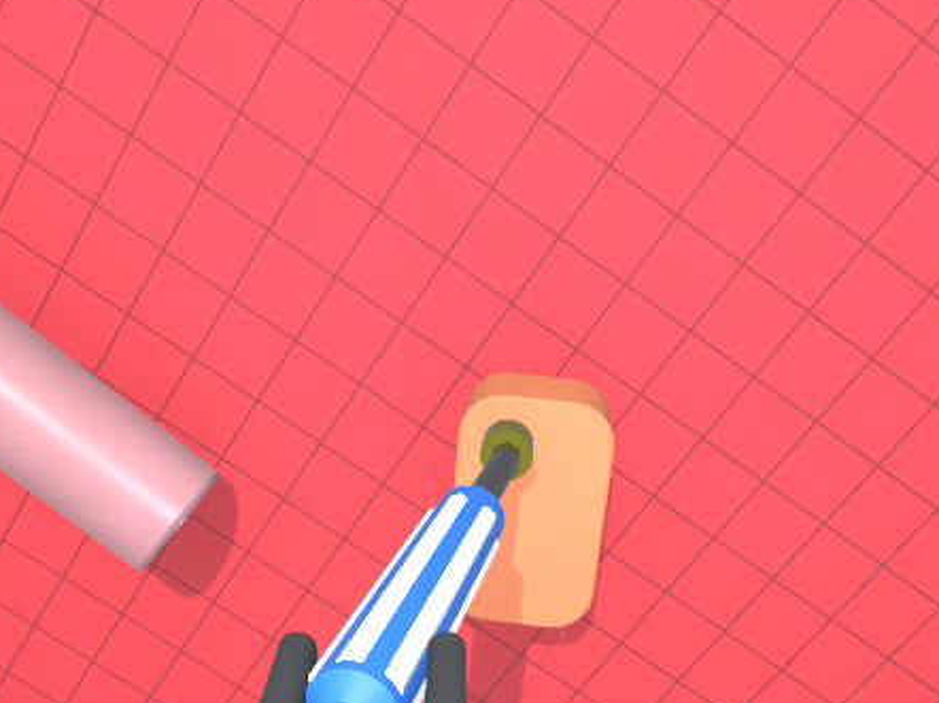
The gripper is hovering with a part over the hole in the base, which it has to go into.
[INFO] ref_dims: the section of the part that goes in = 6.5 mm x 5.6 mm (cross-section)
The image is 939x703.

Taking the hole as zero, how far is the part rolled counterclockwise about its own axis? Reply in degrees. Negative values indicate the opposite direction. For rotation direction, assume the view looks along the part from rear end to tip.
5
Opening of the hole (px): (506, 455)
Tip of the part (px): (505, 459)
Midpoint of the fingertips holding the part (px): (373, 679)
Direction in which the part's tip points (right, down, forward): [0.24, -0.32, 0.92]
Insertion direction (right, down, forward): [0.10, -0.33, 0.94]
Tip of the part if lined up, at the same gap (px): (506, 456)
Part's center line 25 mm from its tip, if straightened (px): (499, 501)
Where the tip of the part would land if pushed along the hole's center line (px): (506, 458)
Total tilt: 8°
